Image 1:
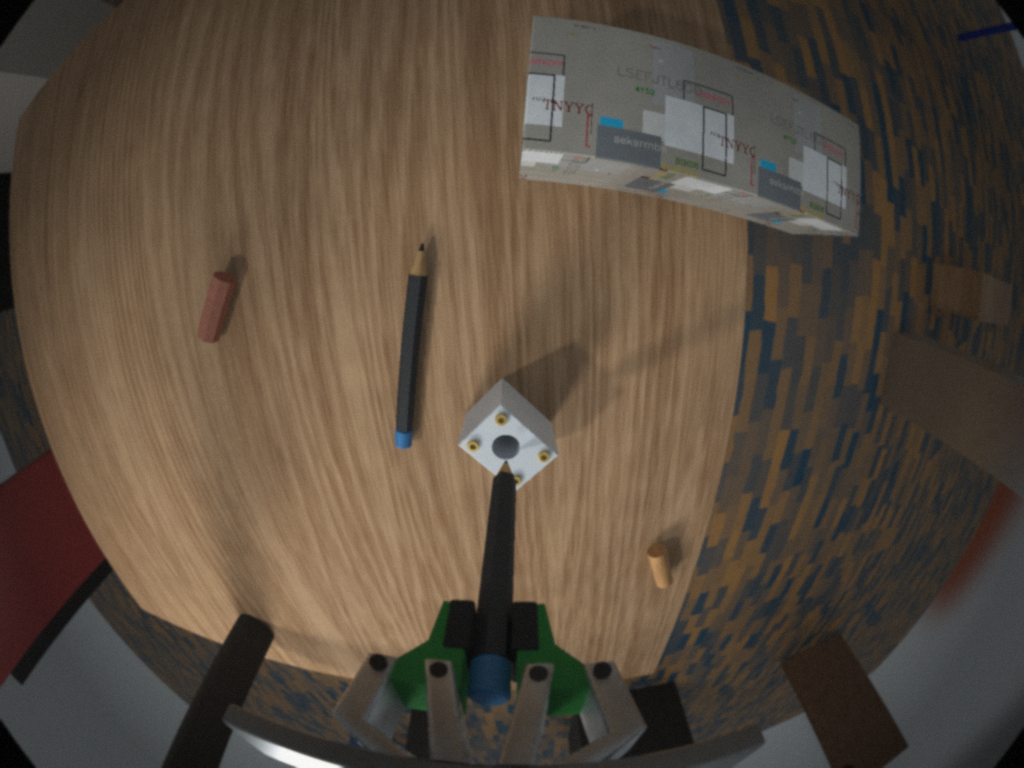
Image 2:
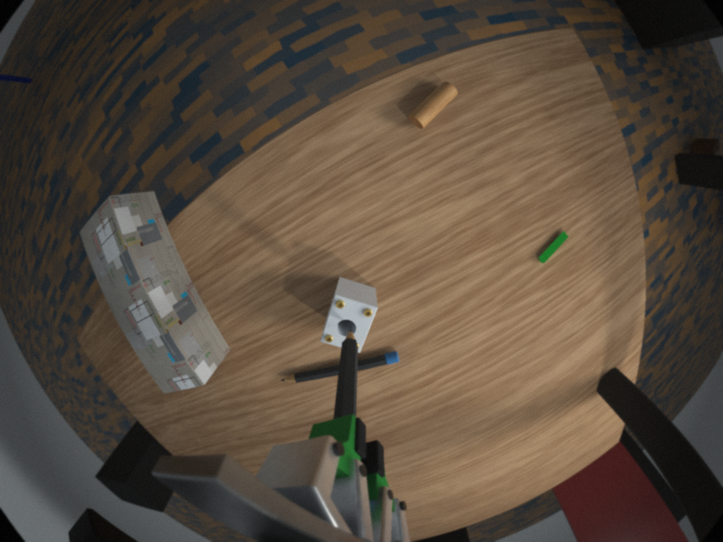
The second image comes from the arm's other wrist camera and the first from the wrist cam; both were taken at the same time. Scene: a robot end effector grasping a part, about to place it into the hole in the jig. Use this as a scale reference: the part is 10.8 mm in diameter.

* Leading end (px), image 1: [506, 461]
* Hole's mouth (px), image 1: [505, 447]
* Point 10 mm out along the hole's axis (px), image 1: [505, 457]
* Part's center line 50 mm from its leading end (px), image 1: [501, 527]
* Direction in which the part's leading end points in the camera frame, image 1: [0.02, -0.32, 0.95]
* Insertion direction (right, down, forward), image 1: [-0.01, -0.33, 0.94]
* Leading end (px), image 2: [351, 330]
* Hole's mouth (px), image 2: [346, 328]
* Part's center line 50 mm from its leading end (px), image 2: [347, 377]
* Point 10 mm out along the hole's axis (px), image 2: [345, 335]
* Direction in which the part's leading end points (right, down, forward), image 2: [0.00, -0.32, 0.95]
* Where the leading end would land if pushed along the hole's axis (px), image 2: [351, 325]
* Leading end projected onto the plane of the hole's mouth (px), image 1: [506, 454]
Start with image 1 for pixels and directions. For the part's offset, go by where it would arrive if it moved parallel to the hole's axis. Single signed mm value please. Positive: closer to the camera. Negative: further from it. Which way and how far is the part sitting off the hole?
-4.1
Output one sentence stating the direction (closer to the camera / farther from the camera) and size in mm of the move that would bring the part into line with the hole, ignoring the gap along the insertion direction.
Move it 4.1 mm closer to the camera.
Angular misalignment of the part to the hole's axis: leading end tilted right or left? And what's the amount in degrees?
Right, 2°
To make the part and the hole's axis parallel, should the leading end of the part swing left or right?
Left
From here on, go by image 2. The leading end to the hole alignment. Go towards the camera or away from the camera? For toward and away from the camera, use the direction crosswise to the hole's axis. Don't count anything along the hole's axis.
Away
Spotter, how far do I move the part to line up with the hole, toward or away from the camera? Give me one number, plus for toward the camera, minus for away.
-2.3 mm
